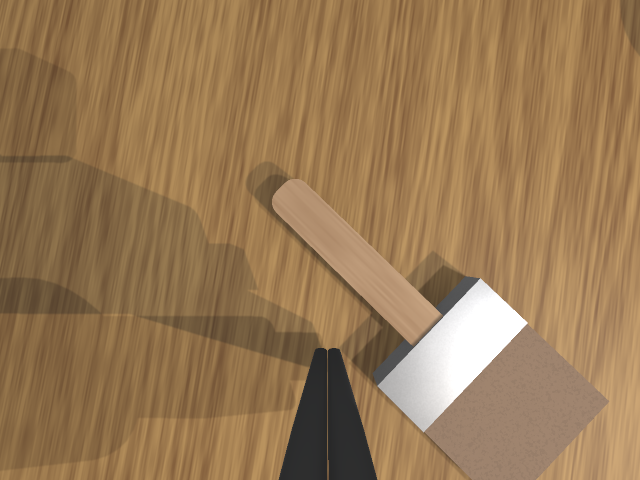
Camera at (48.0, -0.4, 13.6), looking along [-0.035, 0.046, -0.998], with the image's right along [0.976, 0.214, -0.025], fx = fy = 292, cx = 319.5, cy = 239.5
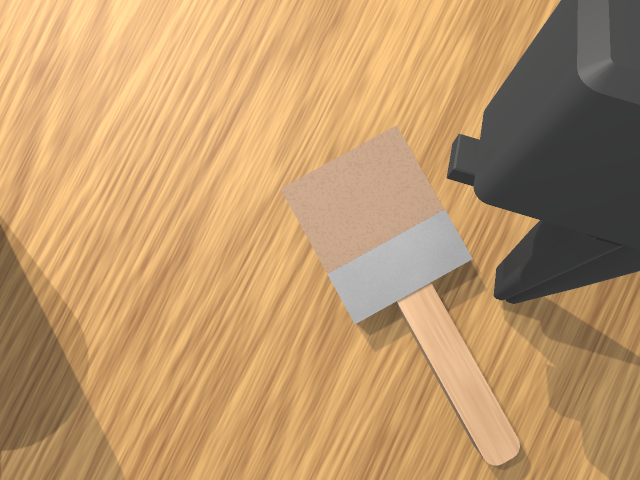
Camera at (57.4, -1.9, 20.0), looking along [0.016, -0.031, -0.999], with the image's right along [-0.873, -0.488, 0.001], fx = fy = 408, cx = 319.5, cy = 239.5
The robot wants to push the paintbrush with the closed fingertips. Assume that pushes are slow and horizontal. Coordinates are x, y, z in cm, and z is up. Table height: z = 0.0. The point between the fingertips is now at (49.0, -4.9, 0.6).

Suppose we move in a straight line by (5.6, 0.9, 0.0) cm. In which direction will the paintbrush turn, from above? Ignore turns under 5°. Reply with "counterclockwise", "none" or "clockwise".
counterclockwise

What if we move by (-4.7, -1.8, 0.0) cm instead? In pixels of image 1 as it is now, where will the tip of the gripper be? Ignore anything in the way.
(214, 378)
